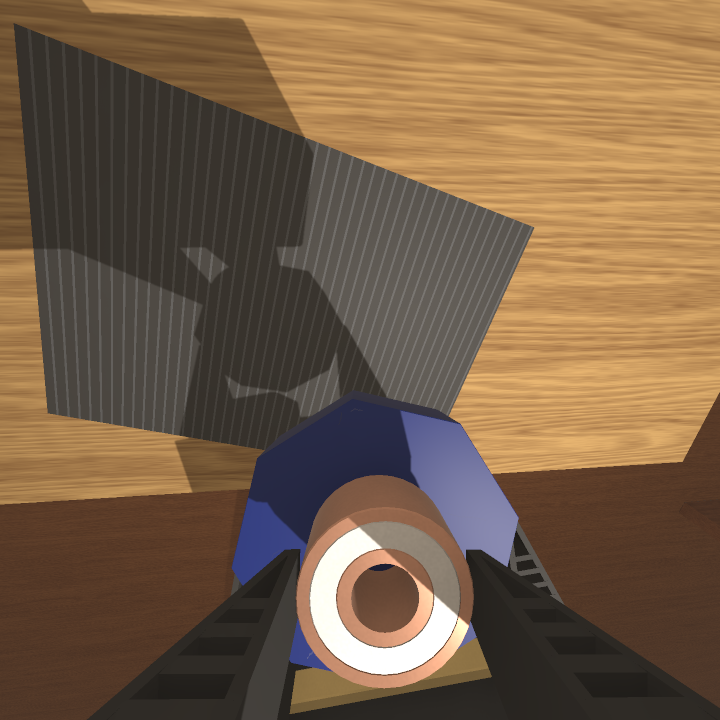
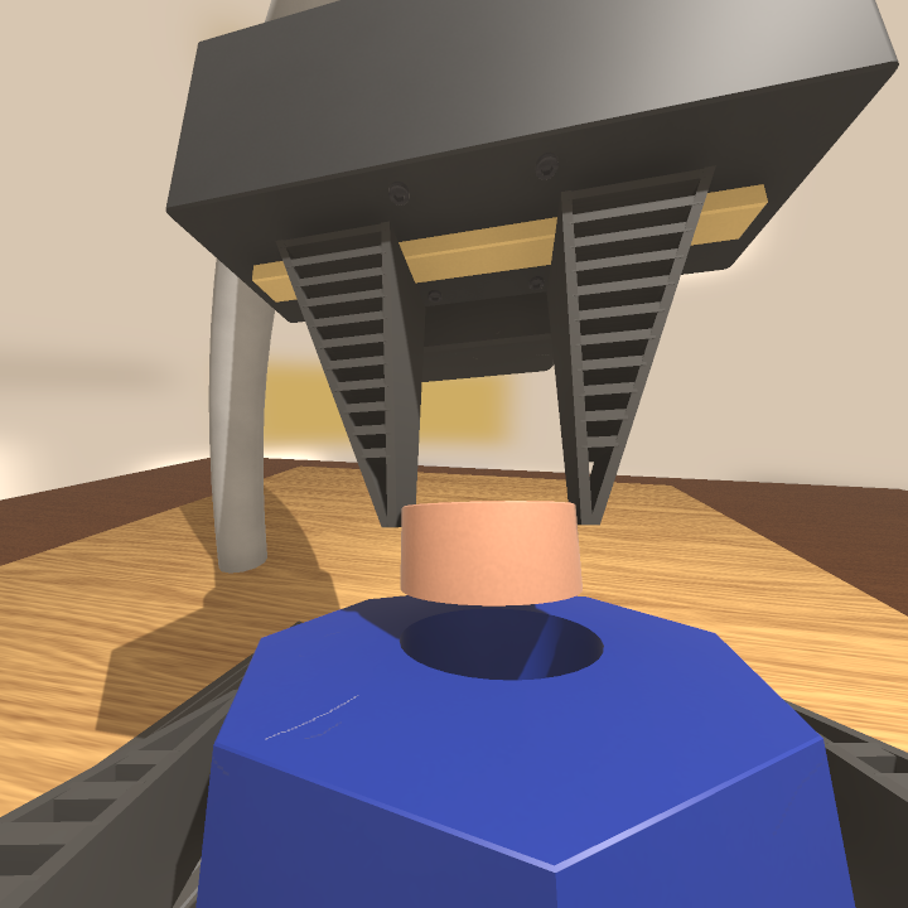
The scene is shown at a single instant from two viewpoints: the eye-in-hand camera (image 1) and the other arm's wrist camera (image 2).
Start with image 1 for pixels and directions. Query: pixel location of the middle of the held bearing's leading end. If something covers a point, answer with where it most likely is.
(378, 544)
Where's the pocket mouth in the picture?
(382, 539)
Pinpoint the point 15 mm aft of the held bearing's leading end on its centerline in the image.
(384, 588)
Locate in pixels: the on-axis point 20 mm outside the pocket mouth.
(390, 594)
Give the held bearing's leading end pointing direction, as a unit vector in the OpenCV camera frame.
[-0.01, 0.02, 1.00]
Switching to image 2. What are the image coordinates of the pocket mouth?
(497, 634)
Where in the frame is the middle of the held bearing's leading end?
(489, 584)
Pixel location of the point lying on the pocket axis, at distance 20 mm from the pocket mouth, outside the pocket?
(494, 535)
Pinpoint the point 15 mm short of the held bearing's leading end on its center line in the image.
(487, 517)
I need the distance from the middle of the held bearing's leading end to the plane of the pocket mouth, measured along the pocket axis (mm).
8.8 mm
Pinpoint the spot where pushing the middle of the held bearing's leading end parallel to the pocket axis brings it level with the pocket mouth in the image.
(490, 626)
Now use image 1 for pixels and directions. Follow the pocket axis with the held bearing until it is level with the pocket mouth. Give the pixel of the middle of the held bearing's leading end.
(376, 525)
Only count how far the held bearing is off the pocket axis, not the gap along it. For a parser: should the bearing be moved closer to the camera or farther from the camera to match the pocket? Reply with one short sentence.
It should be moved farther from the camera.
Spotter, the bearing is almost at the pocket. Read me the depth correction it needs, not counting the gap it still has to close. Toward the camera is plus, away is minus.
-4.8 mm
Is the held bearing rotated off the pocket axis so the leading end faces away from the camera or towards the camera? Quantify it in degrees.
away, 1°
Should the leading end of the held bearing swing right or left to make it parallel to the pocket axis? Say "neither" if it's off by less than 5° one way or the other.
neither
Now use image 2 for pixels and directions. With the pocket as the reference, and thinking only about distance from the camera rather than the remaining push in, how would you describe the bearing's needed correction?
Closer to the camera
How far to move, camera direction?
4.7 mm toward the camera.
